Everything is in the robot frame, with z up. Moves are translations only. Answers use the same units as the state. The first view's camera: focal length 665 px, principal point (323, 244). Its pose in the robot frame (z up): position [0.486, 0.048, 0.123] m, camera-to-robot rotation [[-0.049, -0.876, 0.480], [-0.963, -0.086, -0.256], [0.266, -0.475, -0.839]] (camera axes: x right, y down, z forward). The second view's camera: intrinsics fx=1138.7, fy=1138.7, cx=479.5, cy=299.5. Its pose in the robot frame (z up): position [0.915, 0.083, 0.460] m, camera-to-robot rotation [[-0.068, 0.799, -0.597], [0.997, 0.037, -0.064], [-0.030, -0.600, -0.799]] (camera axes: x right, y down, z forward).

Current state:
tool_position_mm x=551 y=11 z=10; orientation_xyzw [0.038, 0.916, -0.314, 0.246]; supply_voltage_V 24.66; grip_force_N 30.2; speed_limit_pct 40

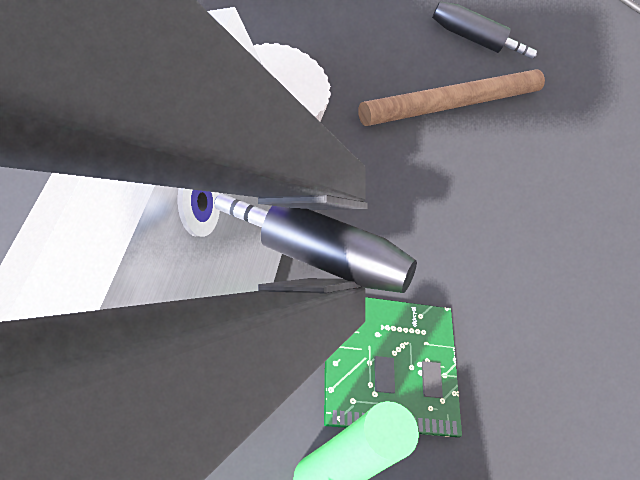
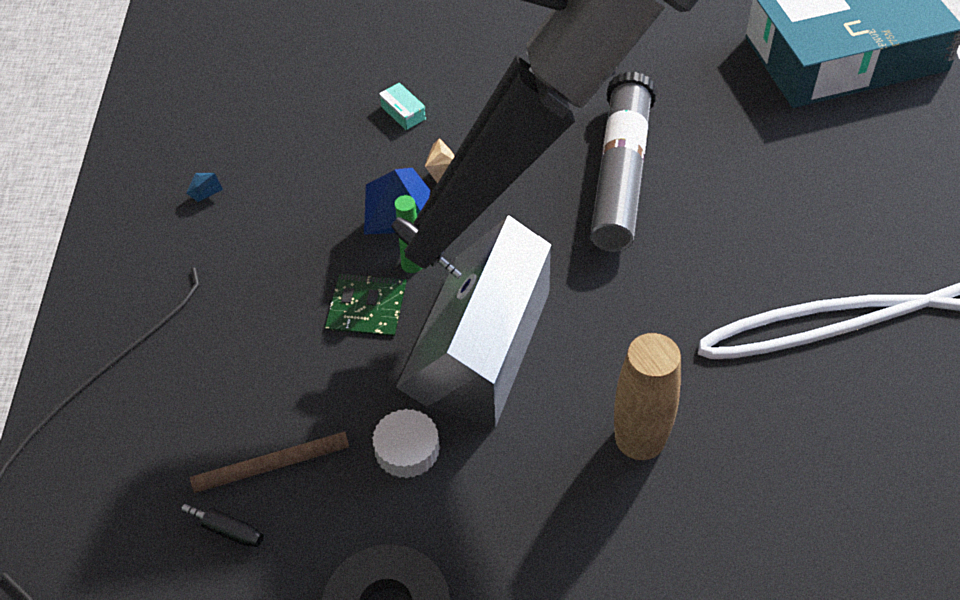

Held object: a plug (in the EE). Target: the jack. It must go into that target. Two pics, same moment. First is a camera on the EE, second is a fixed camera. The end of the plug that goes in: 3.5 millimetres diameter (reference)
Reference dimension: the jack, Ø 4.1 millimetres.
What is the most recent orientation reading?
[0.038, 0.916, -0.314, 0.246]
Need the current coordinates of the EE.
x=551 y=11 z=10
